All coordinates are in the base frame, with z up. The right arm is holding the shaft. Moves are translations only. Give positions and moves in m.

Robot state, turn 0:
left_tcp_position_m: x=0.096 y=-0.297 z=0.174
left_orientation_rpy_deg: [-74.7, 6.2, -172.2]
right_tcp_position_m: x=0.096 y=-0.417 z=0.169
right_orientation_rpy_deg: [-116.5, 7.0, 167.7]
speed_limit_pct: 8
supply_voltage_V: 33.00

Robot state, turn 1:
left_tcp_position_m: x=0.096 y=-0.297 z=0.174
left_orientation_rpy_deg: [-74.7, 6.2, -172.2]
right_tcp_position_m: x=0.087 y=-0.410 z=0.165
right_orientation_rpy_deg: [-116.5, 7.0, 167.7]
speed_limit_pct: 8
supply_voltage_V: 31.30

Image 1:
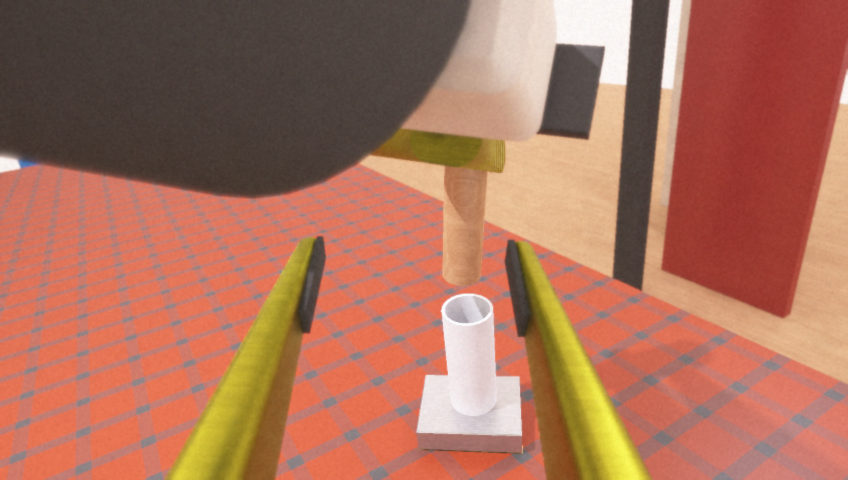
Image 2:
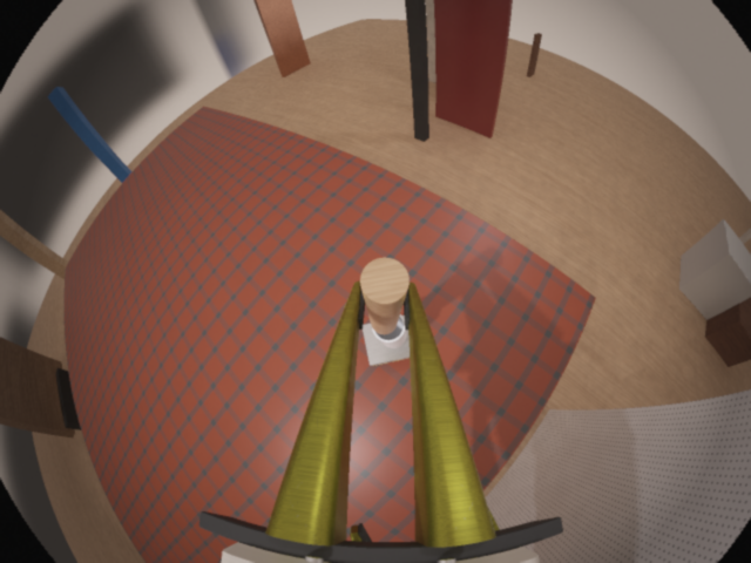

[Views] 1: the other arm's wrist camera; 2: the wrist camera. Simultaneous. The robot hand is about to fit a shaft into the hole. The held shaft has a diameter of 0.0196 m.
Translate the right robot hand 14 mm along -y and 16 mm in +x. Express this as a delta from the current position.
x=0.016 y=-0.014 z=0.000
